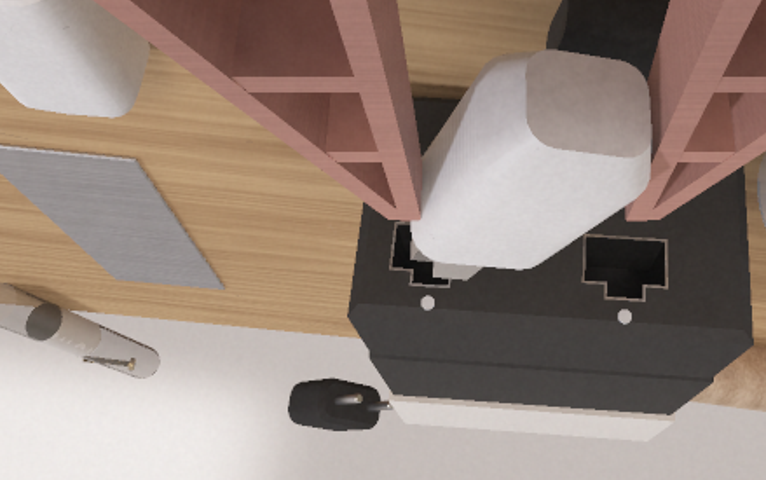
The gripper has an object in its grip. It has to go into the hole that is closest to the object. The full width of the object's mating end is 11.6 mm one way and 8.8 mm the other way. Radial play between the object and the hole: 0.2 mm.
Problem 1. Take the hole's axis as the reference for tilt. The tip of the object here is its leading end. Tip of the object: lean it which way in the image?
Right

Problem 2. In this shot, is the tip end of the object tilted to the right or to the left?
It's tilted to the left.

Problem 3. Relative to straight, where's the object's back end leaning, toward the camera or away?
It's leaning toward the camera.

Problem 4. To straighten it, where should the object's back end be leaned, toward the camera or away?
It should be leaned away from the camera.

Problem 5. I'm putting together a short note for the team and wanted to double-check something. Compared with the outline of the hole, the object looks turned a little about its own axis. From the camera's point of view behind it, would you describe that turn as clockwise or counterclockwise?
Counterclockwise

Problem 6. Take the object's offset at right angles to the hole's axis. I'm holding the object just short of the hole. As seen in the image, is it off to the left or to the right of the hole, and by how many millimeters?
To the right, 3 mm

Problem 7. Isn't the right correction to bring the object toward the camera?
No

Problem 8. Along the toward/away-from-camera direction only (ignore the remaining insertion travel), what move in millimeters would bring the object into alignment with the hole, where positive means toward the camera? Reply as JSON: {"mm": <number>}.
{"mm": -2}
